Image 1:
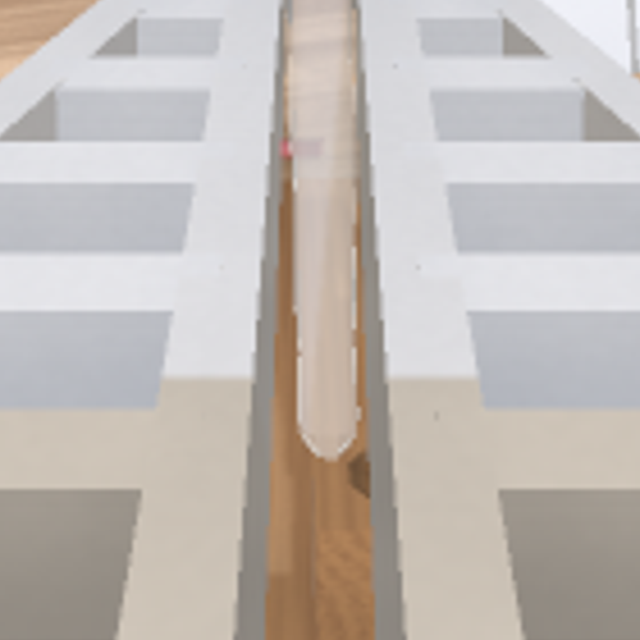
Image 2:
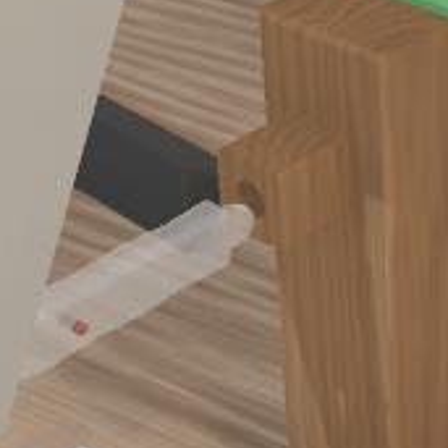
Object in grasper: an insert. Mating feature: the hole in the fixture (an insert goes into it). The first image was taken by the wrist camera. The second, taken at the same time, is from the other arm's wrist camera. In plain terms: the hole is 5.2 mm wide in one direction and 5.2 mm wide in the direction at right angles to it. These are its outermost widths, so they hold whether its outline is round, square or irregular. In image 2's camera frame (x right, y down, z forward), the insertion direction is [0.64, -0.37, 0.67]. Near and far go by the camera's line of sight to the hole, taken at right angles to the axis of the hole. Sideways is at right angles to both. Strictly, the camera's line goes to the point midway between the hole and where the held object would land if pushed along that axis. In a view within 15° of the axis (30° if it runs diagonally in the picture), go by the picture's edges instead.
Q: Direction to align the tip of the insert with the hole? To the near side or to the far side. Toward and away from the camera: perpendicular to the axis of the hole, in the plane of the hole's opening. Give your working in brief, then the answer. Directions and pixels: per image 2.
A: Image 2: tip at (247, 216), hole at (249, 199)
Image 1: tip at (328, 445), hole at (378, 473)
Let g be the gap along the axis, d the offset away from image 2's camera, and s the offset downward in image 2
s ≈ 1.6 mm
In image 2 it looks 1.3 mm out along the axis: 0.82 g + 0.57 d = 1.3
In image 1 it looks -4.3 mm across the axis (right is positive): 0.71 d - 0.7 s = -4.3
Solving: g = 4.7 mm, d = -4.5 mm
So: far side

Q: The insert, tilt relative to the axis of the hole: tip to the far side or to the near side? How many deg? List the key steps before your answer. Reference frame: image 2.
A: If it were straight, the insert would be seen about 55° from end-on
It's seen about 53° from end-on
Its back end leans 55 - 53 = 2° to the near side, so its tip points to the far side
So: far side, 2°

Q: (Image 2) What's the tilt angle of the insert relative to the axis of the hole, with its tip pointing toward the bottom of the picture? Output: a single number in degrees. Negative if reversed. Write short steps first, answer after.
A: Tip at (247, 216)
30 mm back along its center line: (60, 319)
If it were straight, that would be at (58, 325)
The difference has a component of 4.1 px toward the top of the picture
At about 8.78 px/mm, that's 4.1 / 8.78 = 0.5 mm
Its back end leans asin(0.5 / 30) = 1° that way, so its tip points toward the bottom of the picture
So: 1
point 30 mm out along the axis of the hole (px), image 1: (382, 174)
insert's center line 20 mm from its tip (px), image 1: (325, 249)
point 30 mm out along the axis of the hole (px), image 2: (67, 304)
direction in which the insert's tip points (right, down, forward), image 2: [0.63, -0.34, 0.70]
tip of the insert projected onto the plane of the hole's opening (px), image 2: (273, 200)
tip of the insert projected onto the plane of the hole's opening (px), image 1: (328, 490)

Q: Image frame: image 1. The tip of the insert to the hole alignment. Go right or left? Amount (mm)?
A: right, 4.4 mm
